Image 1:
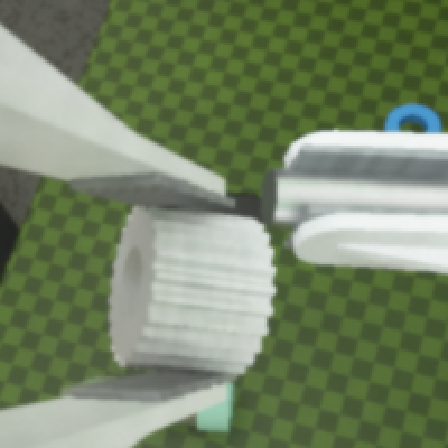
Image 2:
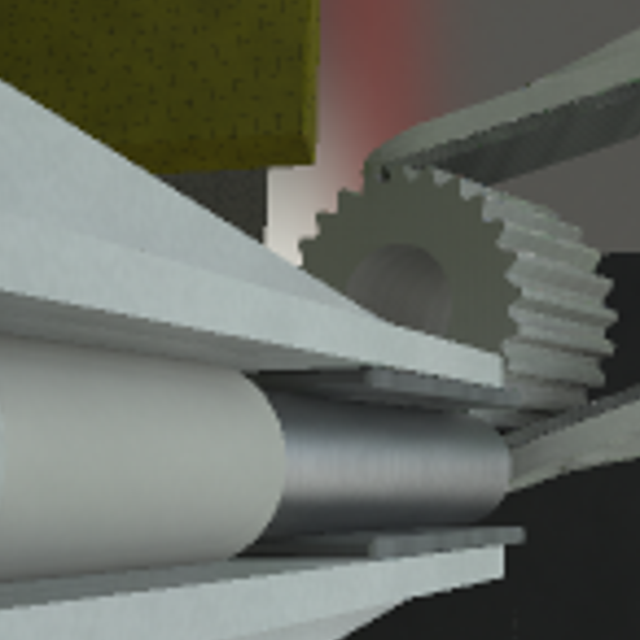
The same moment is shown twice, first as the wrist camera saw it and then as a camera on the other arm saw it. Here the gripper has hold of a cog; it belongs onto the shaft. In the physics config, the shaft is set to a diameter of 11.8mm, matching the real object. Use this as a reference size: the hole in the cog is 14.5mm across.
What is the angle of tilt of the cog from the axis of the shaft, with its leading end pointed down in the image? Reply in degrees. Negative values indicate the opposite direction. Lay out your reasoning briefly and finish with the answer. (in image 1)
Leading end at (239, 298)
20 mm back along its center line: (144, 285)
If it were straight, that would be at (140, 295)
The difference has a component of 10.6 px up in the image
At about 5.15 px/mm, that's 10.6 / 5.15 = 2.1 mm
Its back end leans asin(2.1 / 20) = 6° that way, so its leading end points down in the image
Answer: 6
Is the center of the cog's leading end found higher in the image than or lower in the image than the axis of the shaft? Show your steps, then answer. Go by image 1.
Leading end at (239, 298), shaft at (269, 198)
Gap along the axis ≈ 5.0 mm
Pushed straight on, it lands at (263, 298)
Its miss has a component of 100.2 px down in the image
Scale that way ≈ 5.02 px/mm
Offset = 100.2 / 5.02 = 20.0 mm
Answer: Lower
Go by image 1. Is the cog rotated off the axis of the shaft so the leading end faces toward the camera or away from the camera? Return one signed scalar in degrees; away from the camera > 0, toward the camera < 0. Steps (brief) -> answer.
If it were straight, the cog would be seen about 76° from end-on
It's seen about 67° from end-on
Its back end leans 76 - 67 = 9° toward the camera, so its leading end points away from the camera
Answer: 9
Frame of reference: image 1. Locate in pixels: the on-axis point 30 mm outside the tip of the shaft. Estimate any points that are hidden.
(118, 191)
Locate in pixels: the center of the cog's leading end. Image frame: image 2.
(395, 309)
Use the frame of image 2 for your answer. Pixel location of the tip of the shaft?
(457, 468)
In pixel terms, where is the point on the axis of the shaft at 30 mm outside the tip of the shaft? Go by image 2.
(545, 470)
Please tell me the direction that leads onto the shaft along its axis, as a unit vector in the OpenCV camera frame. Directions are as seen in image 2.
[-0.38, -0.01, -0.92]
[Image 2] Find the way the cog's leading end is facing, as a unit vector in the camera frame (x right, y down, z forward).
[-0.54, -0.03, -0.84]
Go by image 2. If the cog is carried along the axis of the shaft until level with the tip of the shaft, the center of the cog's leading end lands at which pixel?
(376, 304)
